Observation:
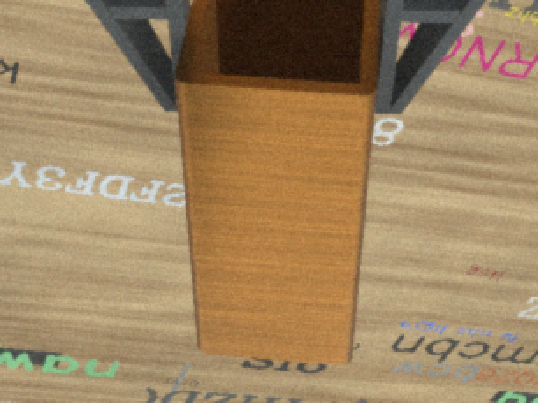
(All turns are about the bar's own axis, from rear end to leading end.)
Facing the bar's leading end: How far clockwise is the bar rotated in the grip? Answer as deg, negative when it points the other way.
-5

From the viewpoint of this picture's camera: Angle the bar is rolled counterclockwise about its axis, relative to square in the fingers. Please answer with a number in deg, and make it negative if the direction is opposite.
-5
